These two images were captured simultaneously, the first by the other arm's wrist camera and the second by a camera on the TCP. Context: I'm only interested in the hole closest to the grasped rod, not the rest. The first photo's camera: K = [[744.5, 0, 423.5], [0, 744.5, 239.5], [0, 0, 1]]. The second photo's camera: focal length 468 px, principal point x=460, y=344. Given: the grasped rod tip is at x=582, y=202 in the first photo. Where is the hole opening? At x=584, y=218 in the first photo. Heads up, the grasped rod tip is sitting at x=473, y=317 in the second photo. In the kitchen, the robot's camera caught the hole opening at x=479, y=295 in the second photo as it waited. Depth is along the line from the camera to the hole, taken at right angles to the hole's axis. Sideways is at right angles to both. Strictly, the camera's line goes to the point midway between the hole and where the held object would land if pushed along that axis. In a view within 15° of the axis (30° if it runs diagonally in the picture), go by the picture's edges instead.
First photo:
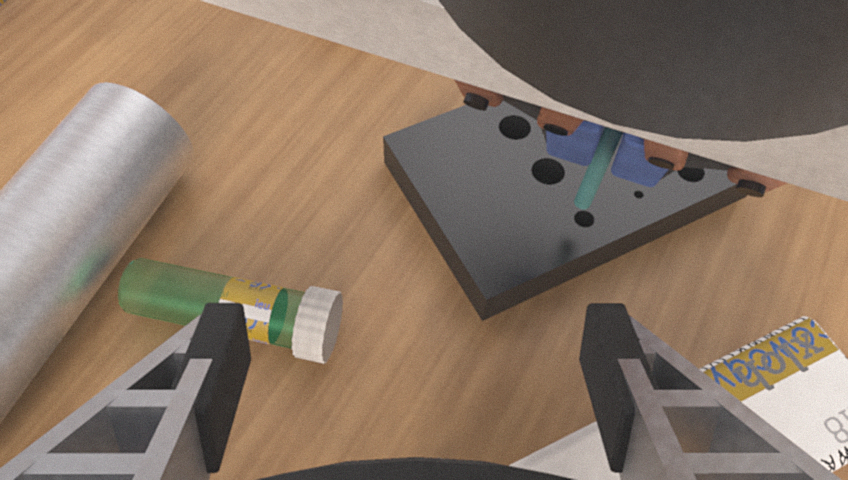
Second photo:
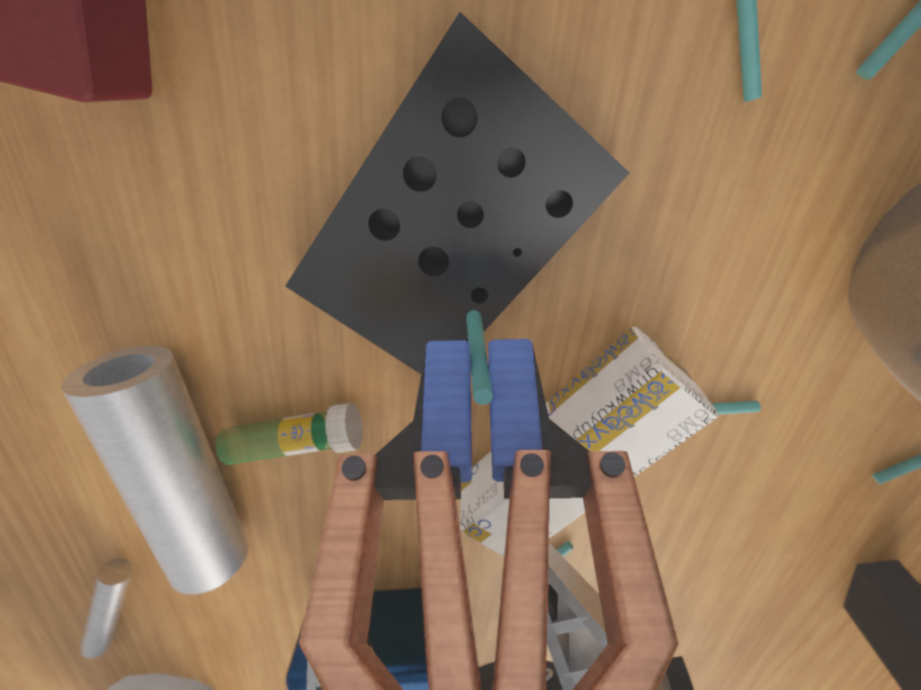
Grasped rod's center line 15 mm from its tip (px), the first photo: x=599, y=163
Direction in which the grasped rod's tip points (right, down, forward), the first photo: [-0.06, 0.52, 0.85]
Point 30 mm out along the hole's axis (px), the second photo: x=481, y=346
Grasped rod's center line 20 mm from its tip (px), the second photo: x=478, y=353
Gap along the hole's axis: 9.2 mm
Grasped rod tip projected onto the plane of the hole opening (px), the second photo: x=473, y=303
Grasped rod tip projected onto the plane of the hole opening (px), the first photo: x=574, y=224

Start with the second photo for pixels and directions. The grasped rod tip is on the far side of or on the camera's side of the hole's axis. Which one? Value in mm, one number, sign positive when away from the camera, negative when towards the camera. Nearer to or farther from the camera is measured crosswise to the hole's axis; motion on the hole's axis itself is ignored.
2.4

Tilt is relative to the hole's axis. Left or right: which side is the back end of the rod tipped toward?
Right

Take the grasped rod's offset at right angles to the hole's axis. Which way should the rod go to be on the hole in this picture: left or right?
right

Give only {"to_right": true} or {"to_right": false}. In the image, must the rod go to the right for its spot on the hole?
{"to_right": true}
